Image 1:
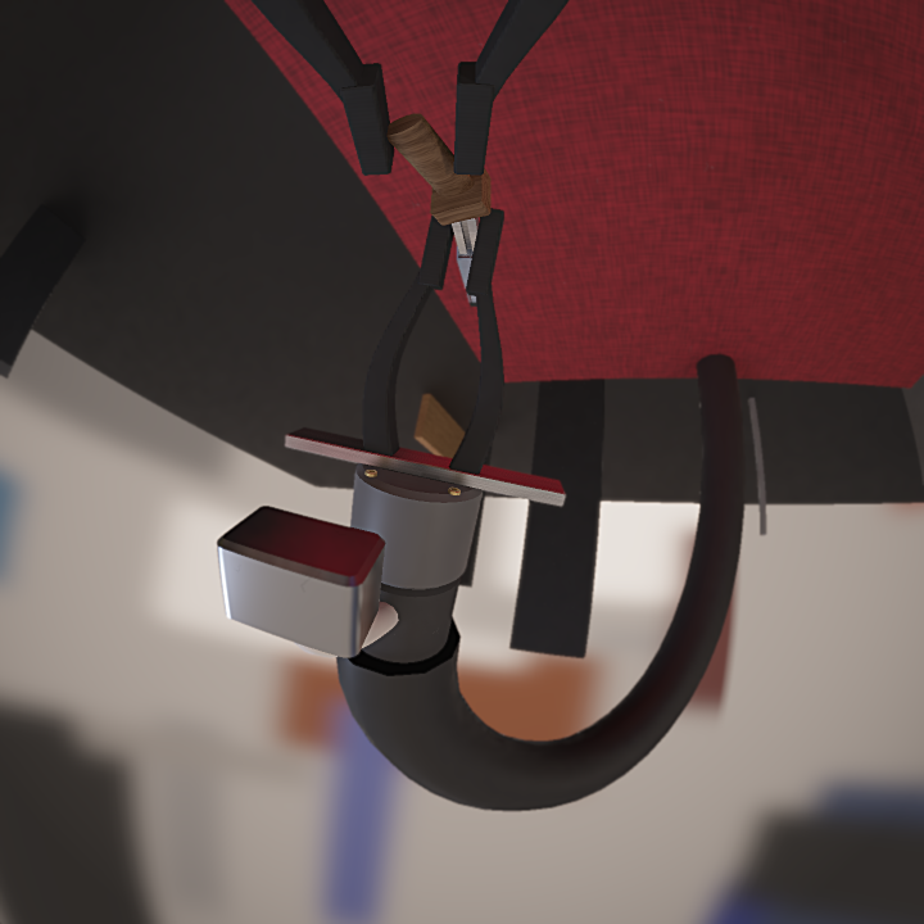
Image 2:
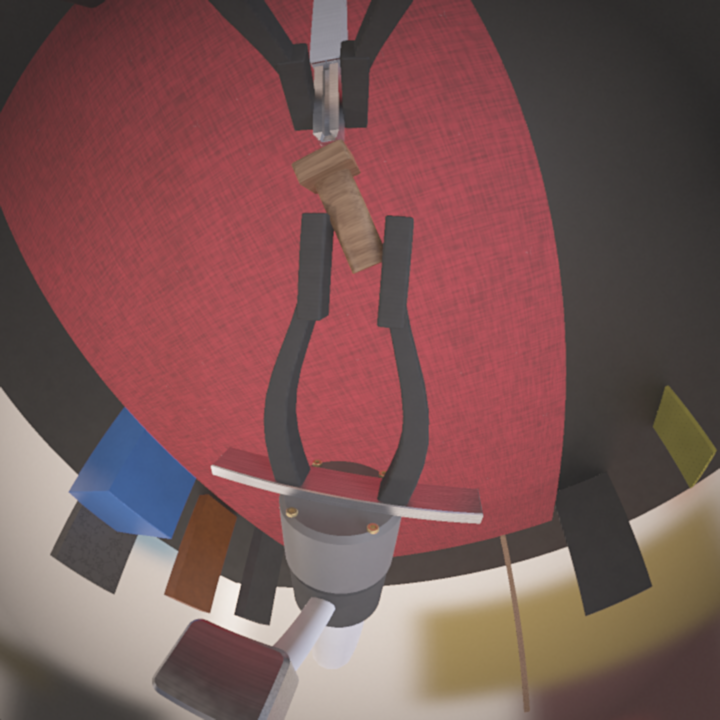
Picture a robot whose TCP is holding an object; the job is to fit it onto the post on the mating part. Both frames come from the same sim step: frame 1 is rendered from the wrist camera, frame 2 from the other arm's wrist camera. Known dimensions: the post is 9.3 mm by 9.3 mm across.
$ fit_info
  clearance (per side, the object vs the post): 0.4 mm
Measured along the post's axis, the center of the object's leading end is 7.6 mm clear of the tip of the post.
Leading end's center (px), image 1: (466, 200)
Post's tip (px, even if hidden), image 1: (462, 207)
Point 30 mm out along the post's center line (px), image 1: (453, 163)
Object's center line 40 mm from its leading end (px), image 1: (406, 130)
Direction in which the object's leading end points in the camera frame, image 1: [0.42, 0.02, 0.91]
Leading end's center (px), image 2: (323, 158)
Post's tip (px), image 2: (329, 141)
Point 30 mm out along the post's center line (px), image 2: (330, 217)
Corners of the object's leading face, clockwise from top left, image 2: (289, 163), (341, 137), (353, 155), (308, 177)
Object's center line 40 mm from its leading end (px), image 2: (367, 258)
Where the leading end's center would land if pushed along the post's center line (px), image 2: (323, 141)
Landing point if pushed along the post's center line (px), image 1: (467, 209)
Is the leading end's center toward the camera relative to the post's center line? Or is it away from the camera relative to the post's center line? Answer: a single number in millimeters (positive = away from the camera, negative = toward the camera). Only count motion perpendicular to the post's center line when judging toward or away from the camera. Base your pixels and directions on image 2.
-0.5
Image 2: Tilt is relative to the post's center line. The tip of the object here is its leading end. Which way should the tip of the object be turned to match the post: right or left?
Right
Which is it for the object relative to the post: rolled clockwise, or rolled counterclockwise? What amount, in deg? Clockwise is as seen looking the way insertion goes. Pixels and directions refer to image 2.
Counterclockwise, 1°
